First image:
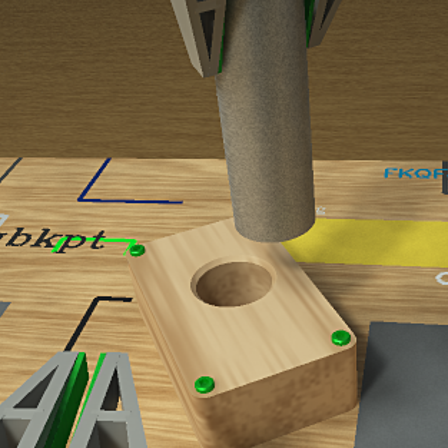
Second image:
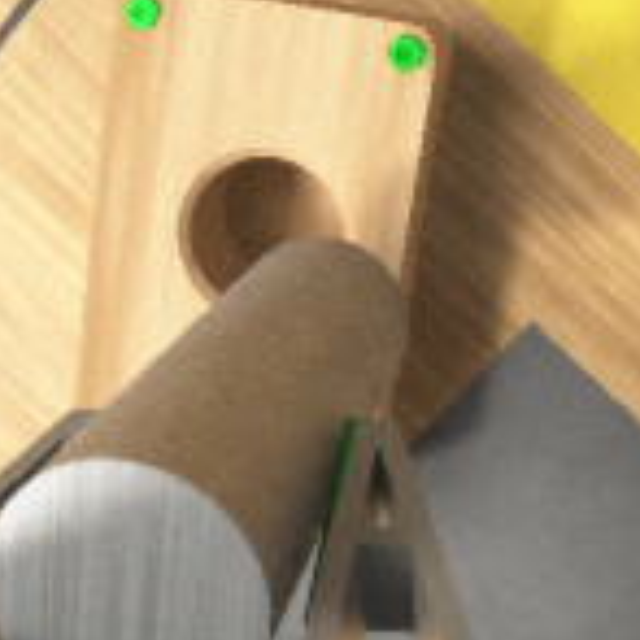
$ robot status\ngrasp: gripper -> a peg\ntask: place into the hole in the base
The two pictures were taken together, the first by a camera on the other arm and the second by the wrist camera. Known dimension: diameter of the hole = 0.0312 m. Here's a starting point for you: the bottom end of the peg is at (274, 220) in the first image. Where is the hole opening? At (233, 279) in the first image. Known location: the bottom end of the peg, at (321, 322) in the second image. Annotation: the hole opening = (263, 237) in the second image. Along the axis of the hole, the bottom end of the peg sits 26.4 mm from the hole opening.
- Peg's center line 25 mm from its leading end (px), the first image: (269, 160)
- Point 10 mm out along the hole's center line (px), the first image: (230, 259)
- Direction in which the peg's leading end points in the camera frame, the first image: [0.09, 0.76, 0.64]
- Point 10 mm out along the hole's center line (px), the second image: (251, 248)
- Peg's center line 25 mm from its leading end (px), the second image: (292, 363)
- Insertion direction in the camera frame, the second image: [0.03, -0.29, 0.96]
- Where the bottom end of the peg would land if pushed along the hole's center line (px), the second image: (347, 287)
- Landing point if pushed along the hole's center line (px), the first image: (280, 276)
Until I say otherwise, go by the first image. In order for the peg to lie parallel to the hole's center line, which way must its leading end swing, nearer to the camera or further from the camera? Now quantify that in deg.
0 deg
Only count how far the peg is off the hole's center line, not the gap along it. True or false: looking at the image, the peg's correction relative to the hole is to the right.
False
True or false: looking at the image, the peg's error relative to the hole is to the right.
True
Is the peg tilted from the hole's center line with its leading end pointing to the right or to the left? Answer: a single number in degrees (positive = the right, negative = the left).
0
